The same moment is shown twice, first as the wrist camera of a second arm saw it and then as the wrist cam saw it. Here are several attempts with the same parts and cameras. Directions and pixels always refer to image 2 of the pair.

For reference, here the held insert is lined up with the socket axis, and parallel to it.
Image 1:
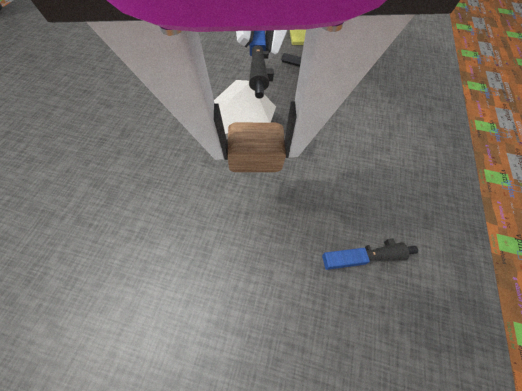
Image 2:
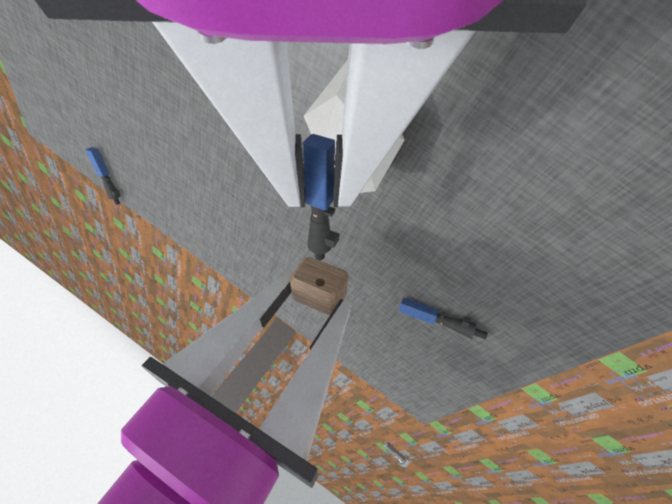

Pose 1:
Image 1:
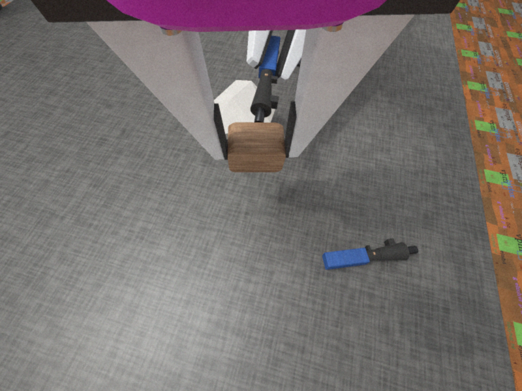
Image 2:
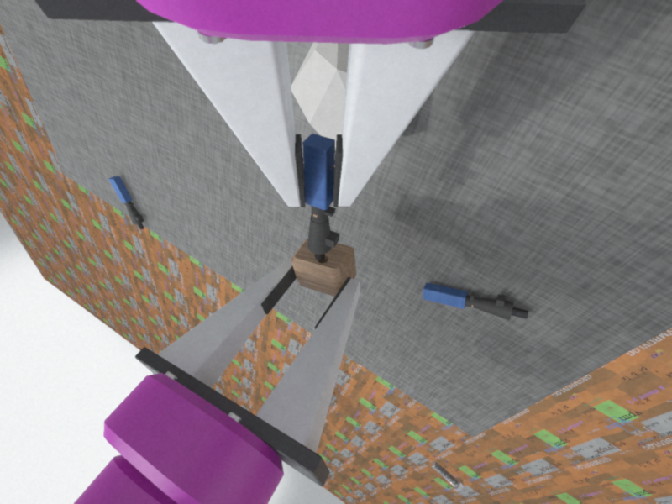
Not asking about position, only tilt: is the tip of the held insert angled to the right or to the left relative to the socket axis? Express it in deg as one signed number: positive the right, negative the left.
-7
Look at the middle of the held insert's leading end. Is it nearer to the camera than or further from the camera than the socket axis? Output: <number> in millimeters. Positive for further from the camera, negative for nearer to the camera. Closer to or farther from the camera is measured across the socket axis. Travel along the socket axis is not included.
0.3
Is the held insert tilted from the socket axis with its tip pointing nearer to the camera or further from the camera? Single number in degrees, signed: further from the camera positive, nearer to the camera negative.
6

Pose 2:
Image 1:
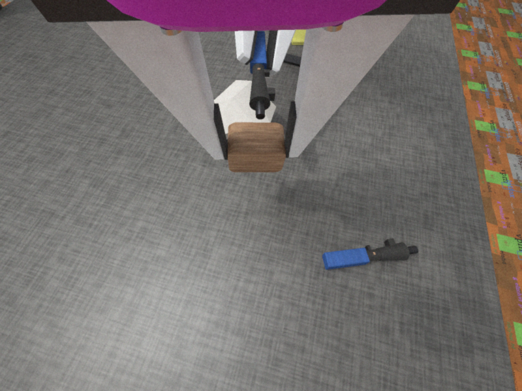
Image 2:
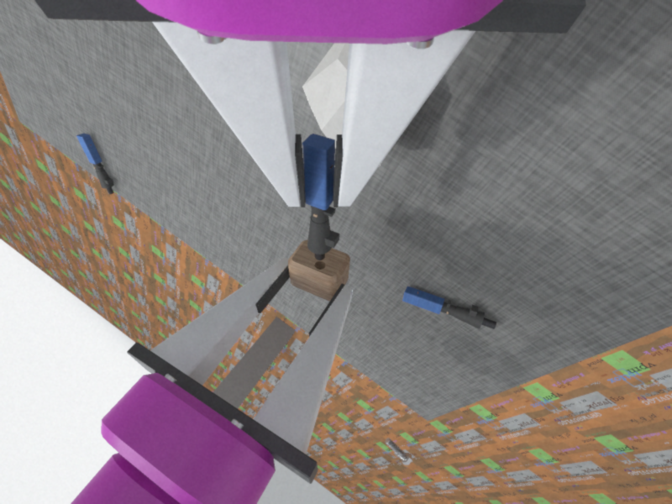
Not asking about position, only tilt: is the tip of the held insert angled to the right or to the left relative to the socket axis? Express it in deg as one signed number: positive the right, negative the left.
0
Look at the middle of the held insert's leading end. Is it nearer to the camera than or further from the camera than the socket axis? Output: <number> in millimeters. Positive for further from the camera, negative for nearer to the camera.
-0.1
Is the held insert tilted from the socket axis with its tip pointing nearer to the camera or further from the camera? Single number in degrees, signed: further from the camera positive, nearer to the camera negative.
0
